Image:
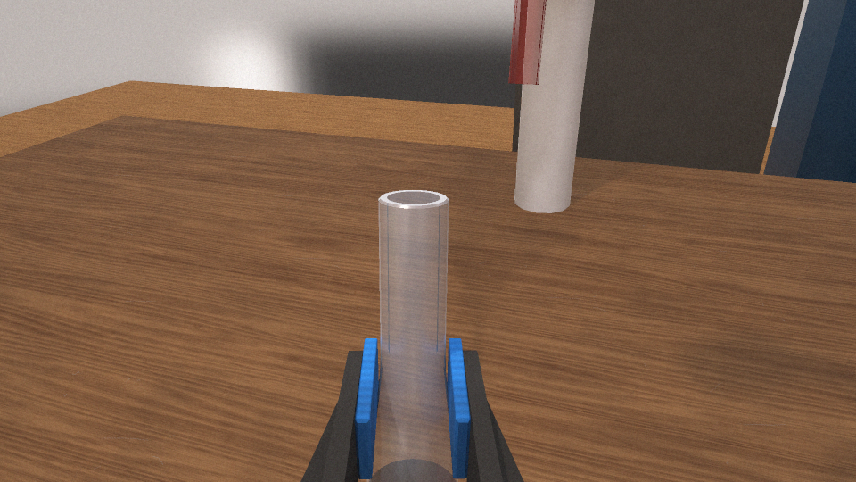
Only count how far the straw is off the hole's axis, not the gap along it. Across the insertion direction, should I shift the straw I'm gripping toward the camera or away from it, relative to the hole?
I should shift it toward the camera.

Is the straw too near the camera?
No

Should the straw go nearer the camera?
Yes

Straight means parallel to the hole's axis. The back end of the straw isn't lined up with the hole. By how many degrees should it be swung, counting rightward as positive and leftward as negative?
-2°

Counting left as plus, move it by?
19.4 mm

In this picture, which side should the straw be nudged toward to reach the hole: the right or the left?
It should be nudged toward the left.
